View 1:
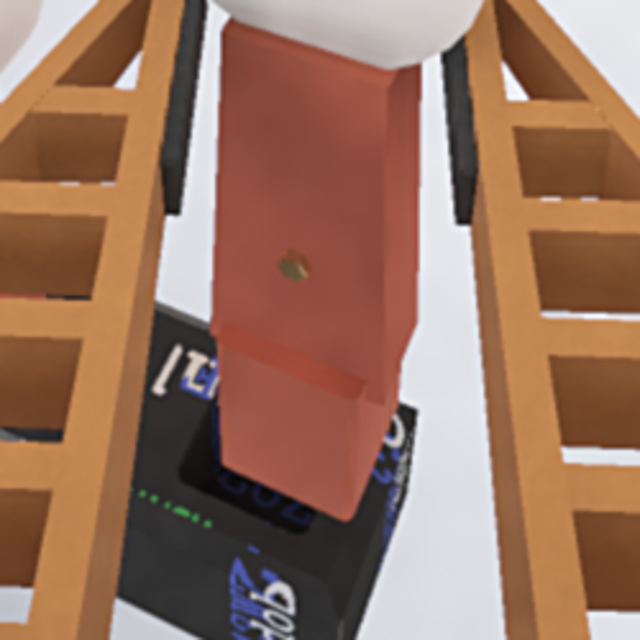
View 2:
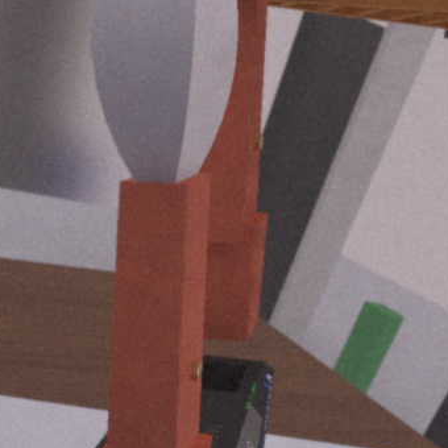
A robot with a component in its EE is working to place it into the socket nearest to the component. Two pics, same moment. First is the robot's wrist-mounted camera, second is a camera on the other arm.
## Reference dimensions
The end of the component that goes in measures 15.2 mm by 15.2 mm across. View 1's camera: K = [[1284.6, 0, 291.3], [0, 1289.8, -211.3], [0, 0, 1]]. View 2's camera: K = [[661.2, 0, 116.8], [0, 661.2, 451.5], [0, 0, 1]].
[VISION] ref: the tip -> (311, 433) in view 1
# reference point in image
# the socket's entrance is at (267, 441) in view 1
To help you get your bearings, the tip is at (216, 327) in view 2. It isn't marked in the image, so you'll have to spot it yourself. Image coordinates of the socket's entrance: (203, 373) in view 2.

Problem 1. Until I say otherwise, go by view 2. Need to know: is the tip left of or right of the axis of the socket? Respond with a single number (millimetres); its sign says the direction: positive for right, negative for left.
2

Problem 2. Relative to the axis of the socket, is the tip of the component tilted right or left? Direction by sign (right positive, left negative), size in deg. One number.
1

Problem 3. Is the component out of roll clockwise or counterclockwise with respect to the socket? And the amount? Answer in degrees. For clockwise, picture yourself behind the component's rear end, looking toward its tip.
clockwise, 1°

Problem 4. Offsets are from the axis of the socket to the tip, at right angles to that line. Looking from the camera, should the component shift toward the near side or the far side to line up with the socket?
Near side

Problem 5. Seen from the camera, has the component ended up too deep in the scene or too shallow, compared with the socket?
Too deep

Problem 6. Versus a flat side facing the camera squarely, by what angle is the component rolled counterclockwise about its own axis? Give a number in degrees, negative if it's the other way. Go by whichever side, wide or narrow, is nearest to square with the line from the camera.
-9

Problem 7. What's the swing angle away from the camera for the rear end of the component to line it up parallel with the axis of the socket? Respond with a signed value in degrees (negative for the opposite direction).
1
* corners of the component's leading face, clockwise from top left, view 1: (279, 353), (396, 402), (347, 522), (223, 465)
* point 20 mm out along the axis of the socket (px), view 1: (269, 341)
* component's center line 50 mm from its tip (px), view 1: (320, 112)
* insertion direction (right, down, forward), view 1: [-0.02, 0.82, 0.57]
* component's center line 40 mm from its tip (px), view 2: (230, 113)
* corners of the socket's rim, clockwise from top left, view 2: (174, 357), (246, 365), (236, 392), (156, 382)
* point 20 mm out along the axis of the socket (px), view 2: (211, 276)
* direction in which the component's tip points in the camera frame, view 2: [0.01, 0.88, 0.48]
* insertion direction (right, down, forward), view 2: [-0.02, 0.89, 0.46]
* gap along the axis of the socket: 8 mm
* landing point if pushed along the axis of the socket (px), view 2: (213, 365)
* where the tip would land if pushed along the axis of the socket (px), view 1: (310, 472)

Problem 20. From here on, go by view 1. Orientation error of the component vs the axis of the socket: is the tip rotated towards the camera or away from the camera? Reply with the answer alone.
towards

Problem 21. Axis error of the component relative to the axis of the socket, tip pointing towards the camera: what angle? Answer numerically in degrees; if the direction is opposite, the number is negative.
2
